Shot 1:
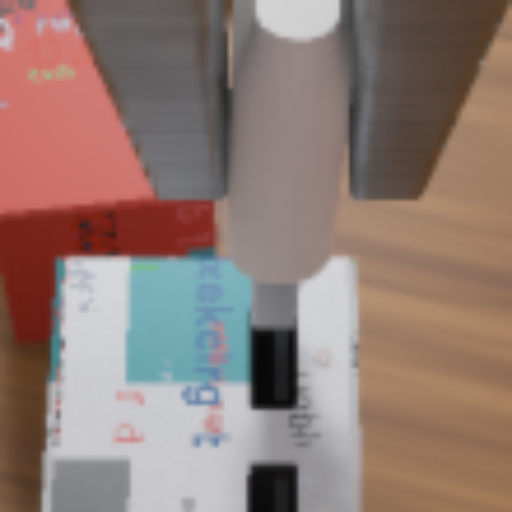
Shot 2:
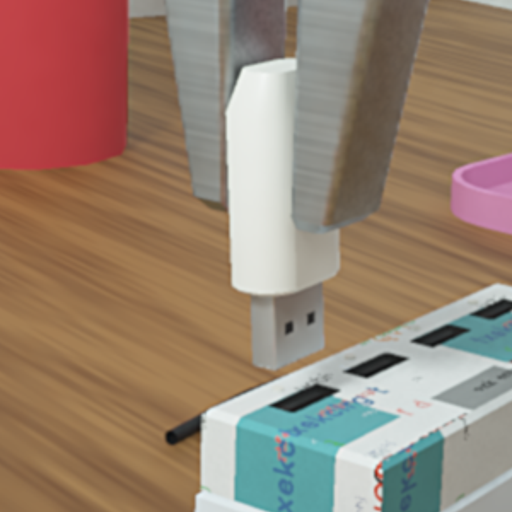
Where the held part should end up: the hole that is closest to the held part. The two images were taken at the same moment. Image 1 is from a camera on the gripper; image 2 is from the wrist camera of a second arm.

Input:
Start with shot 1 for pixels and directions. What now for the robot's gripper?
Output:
Swing the held part's tail end 3 degrees left, pivoting on its tip. Shift the held part 0.004 m toward the camera. Then push it straight in.
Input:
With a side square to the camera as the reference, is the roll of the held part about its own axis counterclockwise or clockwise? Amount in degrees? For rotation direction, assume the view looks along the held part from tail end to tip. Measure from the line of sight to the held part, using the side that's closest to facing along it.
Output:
4 degrees counterclockwise
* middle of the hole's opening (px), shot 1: x=273, y=357
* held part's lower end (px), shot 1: x=273, y=280
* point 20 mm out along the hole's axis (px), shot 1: x=271, y=248
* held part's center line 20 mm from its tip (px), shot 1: x=283, y=159
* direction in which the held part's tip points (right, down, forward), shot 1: [-0.05, 0.47, 0.88]
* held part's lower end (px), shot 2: x=288, y=356
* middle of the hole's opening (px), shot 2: x=305, y=398
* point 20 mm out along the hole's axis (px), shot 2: x=309, y=272
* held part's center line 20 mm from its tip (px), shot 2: x=285, y=227
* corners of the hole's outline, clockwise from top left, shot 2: x=266, y=405, x=316, y=382, x=343, y=390, x=293, y=413
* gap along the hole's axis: 0.008 m
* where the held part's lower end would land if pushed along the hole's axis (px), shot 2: x=287, y=406
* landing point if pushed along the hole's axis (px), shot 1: x=274, y=322
